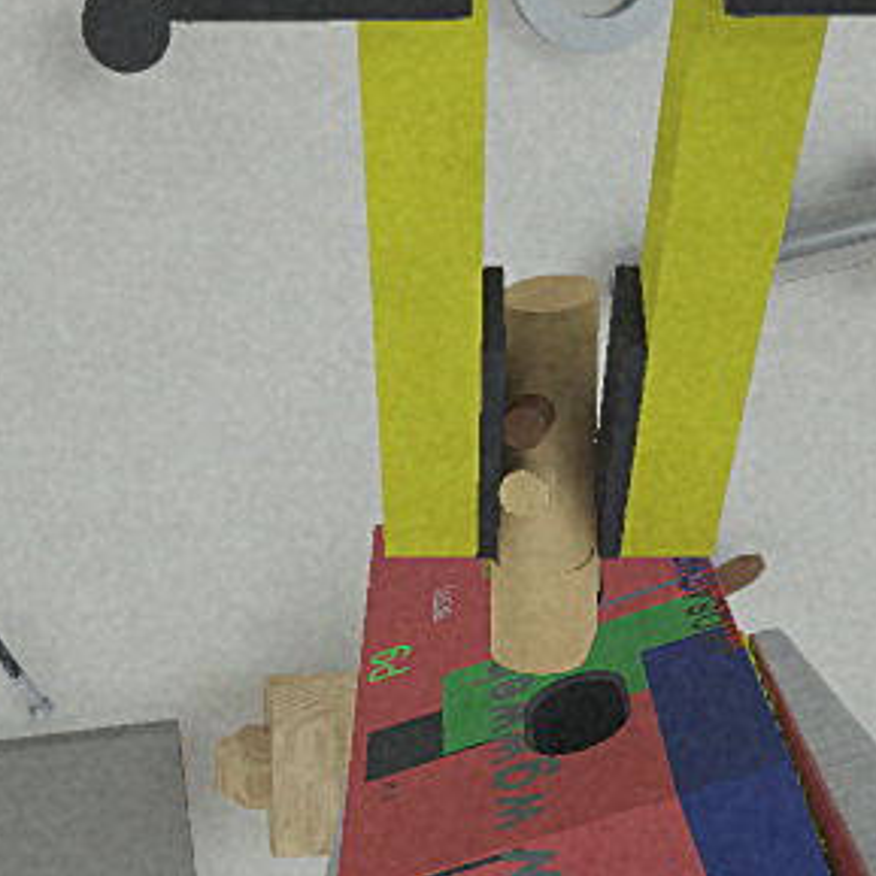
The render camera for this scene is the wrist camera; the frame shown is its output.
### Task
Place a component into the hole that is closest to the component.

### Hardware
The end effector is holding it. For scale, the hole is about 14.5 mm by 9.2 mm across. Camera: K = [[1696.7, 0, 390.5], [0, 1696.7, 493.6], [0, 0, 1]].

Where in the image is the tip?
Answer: (544, 644)

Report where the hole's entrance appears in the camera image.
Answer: (575, 711)

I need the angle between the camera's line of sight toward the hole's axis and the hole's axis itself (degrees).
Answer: 63

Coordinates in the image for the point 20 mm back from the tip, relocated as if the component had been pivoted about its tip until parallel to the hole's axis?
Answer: (471, 451)

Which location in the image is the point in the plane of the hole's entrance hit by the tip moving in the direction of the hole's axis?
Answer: (577, 730)

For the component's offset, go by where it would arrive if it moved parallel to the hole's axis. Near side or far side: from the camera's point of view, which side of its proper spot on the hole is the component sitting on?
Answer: Near side

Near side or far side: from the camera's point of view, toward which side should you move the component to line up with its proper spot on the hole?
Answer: Far side

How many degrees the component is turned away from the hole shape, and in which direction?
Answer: 13° clockwise

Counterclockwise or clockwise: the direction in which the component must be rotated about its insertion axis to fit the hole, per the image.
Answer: counterclockwise

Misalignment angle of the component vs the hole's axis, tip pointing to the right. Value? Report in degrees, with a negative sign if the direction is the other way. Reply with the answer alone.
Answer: -20

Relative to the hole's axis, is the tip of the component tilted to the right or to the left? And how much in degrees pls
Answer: 20° left

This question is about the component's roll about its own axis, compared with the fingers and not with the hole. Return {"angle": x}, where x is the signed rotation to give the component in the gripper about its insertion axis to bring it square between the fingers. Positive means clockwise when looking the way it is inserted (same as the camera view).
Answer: {"angle": -13}

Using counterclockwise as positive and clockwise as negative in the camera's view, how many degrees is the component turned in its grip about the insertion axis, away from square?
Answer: -13°

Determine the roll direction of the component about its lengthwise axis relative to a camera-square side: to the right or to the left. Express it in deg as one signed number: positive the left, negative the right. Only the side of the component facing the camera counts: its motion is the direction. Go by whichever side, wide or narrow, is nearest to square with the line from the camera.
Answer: +10
